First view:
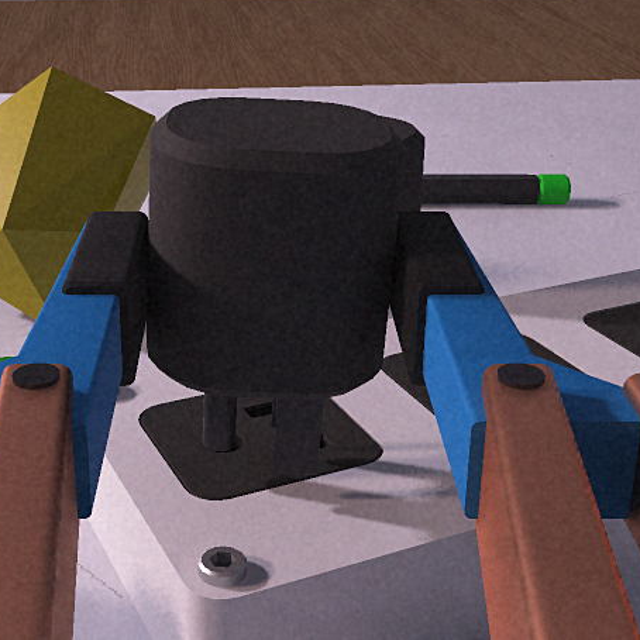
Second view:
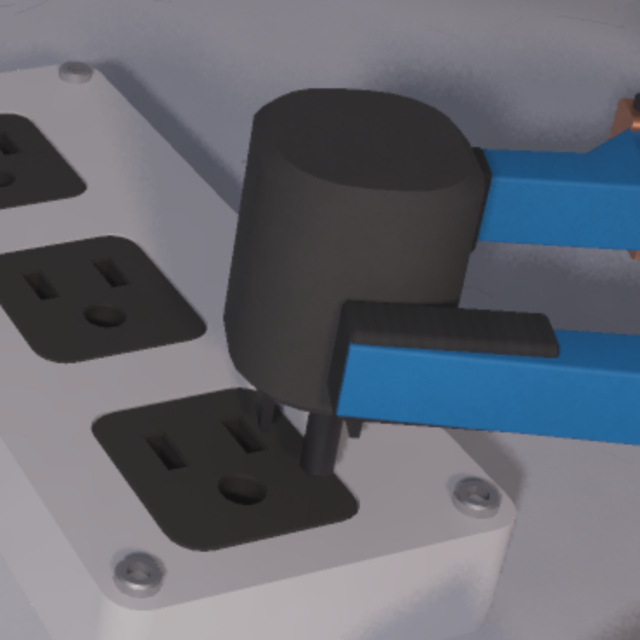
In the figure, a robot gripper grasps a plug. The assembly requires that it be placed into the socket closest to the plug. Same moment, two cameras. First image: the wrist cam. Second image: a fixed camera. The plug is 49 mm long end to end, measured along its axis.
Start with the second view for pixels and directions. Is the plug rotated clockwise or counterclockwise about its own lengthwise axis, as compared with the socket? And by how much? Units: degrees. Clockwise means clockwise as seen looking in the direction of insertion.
24° clockwise

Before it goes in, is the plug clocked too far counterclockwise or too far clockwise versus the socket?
clockwise

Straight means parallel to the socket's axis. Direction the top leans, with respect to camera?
Away from the camera.

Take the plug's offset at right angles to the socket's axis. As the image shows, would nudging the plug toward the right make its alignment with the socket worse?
Yes

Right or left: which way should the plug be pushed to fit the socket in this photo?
It should be pushed to the left.
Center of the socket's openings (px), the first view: [258, 432]
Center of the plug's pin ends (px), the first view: [258, 447]
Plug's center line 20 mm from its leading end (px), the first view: [266, 324]
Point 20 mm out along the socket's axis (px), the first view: [258, 318]
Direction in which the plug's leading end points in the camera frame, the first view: [-0.05, 0.92, 0.38]
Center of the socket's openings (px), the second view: [222, 463]
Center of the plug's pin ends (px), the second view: [310, 444]
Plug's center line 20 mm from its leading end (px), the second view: [332, 326]
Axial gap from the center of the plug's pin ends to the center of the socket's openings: 4.7 mm
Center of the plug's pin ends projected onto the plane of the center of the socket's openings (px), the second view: [306, 469]
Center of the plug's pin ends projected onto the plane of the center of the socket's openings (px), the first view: [258, 474]

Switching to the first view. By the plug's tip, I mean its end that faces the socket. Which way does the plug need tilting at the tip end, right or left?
Right

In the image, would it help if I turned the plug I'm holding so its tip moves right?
Yes
